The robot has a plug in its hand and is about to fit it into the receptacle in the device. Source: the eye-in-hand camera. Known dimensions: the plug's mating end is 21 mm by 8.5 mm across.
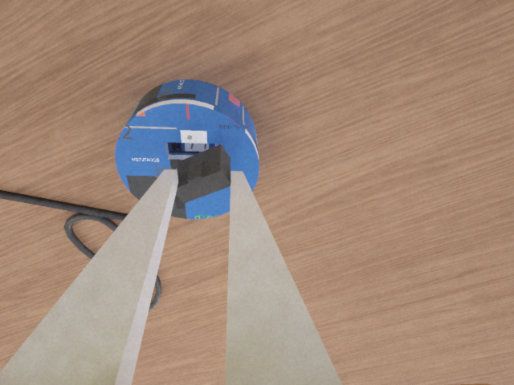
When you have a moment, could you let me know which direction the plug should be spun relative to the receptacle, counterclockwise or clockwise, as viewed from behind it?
Clockwise

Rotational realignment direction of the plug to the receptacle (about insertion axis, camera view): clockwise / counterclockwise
clockwise

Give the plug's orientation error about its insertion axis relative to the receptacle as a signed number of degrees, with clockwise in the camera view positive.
-28.4°

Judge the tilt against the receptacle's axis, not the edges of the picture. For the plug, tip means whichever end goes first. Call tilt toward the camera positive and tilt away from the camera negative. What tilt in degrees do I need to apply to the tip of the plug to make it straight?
-5.2°

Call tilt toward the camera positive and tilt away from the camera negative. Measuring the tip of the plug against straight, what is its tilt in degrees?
+5.2°

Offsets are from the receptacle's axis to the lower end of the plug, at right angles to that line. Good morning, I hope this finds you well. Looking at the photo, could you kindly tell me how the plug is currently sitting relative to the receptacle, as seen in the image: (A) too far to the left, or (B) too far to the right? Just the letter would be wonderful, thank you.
B

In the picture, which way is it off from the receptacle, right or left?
right

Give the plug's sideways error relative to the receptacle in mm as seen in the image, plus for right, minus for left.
+6.4 mm

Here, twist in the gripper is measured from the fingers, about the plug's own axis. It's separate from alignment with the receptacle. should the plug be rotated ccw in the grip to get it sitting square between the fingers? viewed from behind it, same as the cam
no

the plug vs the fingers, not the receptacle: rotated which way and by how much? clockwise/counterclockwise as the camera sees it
counterclockwise, 28.4°

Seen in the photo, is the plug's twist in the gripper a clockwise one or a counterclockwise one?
It's a counterclockwise twist.
